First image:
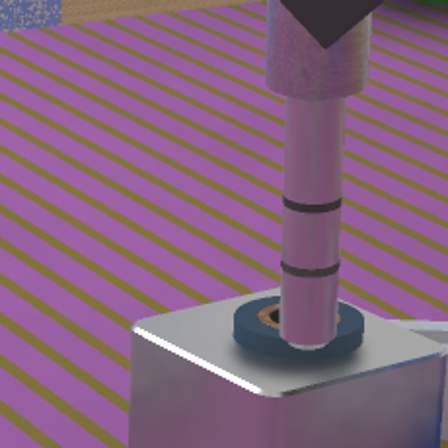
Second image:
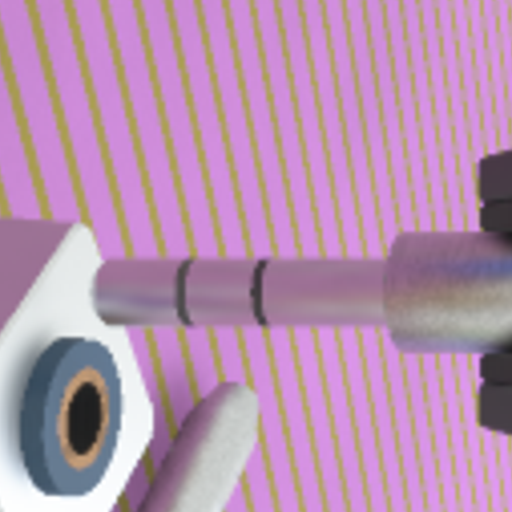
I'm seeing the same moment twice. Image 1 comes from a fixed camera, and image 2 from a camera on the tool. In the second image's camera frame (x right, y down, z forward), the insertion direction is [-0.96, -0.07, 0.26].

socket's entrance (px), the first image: x=299, y=317
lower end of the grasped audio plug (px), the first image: x=307, y=341
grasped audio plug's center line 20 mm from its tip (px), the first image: x=313, y=171
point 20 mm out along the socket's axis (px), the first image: x=308, y=149
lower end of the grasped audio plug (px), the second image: x=100, y=292
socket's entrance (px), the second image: x=84, y=418
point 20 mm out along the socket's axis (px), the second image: x=279, y=437
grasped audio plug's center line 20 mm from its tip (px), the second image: x=300, y=292
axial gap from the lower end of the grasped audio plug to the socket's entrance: 1.5 mm
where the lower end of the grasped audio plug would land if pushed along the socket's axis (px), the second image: x=86, y=291
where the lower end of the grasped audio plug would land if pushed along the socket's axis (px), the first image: x=306, y=354

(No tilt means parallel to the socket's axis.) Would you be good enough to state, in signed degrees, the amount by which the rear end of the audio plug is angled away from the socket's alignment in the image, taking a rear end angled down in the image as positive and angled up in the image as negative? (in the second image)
-4°

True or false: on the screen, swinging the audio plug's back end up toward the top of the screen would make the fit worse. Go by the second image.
True

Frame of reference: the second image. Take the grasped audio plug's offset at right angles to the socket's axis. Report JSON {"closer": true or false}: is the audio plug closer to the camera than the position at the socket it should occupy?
{"closer": true}

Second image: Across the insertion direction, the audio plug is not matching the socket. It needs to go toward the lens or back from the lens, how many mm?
Back from the lens, 2.0 mm.

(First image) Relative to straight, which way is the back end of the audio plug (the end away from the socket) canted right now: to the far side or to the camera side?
Camera side

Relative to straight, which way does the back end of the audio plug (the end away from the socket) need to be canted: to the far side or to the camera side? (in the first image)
Far side

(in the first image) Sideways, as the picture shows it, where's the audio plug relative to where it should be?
Too far right

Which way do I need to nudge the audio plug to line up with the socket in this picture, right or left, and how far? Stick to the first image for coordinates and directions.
Left, 1.1 mm
